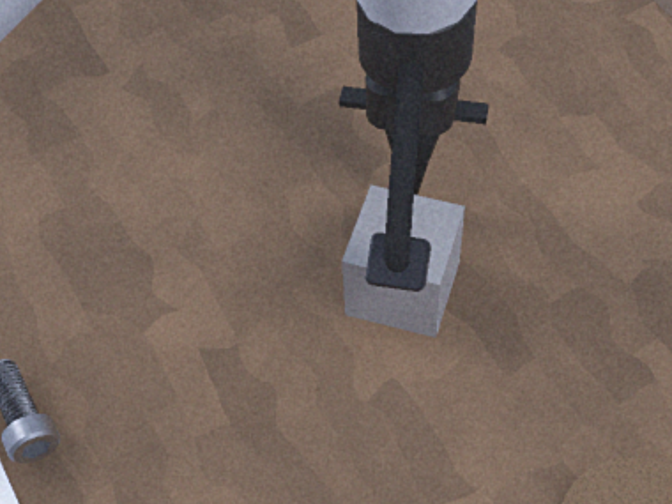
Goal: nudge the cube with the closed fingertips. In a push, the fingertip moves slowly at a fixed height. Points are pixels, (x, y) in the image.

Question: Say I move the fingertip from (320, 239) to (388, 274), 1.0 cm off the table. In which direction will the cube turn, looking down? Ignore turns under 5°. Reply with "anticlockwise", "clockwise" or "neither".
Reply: neither
